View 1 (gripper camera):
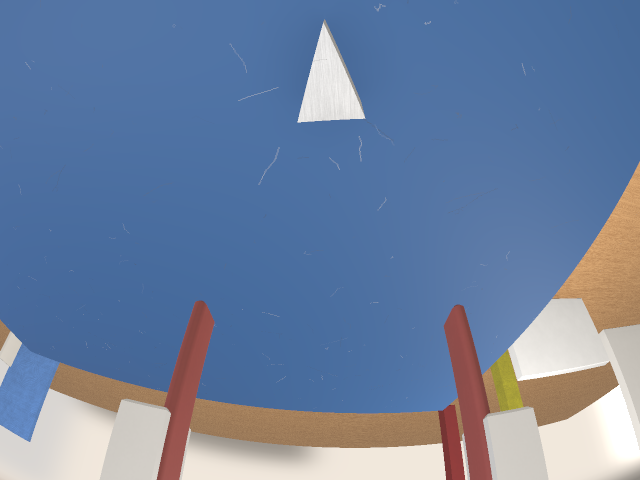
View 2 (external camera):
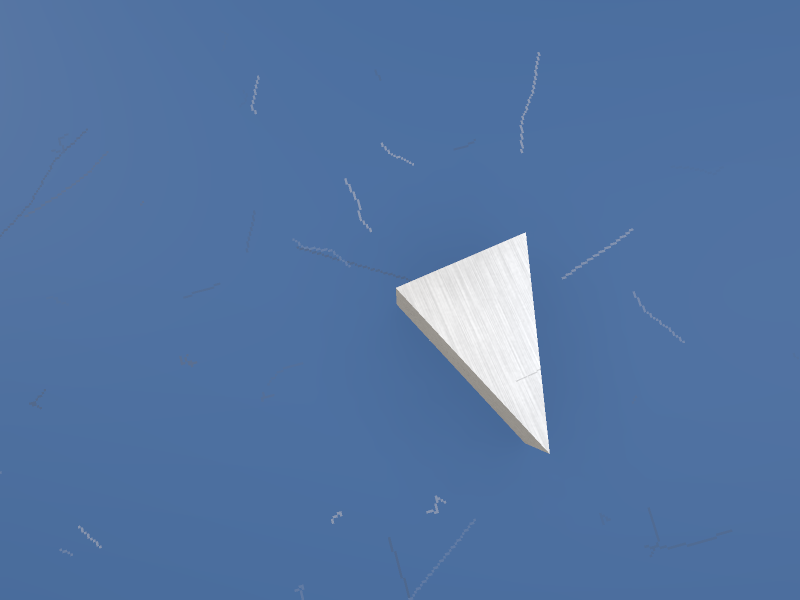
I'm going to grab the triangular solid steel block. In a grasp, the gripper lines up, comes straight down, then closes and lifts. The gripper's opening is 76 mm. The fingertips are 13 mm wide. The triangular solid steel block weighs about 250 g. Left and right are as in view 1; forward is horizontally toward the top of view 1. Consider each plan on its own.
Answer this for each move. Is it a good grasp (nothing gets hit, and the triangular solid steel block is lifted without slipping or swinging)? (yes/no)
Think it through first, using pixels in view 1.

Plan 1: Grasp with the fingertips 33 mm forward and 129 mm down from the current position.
Open fingertips: (266, 87) and (397, 89)
Their height above the table: 15 mm
Way in: clear.
The fingers overlap it by 16 mm from their tips.
Width at the pads: 30 mm
Once gripped, the pads press on it about 20° from head-on.
Weight: about 250 g
Center of mass: (329, 81), 3 mm horizontally from the middle of where it's gripped
The pads can hold that.
Answer: yes

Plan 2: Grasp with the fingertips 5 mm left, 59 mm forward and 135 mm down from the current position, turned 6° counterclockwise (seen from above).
Open fingertips: (258, 51) and (391, 37)
Their height above the table: 9 mm
Way in: clear.
The fingers overlap it by 23 mm from their tips.
Width at the pads: 11 mm
Once gripped, the pads press on it about 20° from head-on.
Weight: about 250 g
Center of mass: (329, 81), 23 mm horizontally from the middle of where it's gripped
The pads can hold that.
Answer: yes

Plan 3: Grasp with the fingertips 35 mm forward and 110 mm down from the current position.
Open fingertips: (259, 93) and (404, 95)
Their height above the table: 35 mm
Way in: clear.
Between the pads: nothing. They close 3 mm short of it.
Answer: no

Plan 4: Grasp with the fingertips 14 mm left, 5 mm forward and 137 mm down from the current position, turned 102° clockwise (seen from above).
Open fingertips: (299, 174) and (321, 67)
Their height above the table: 7 mm
Way in: a finger hits the triangular solid steel block at (330, 76).
Answer: no

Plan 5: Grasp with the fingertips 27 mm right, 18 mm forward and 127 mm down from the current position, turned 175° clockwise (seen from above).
Open fingertips: (313, 116) and (439, 113)
Their height above the table: 17 mm
Way in: a finger hits the triangular solid steel block at (308, 116).
Answer: no
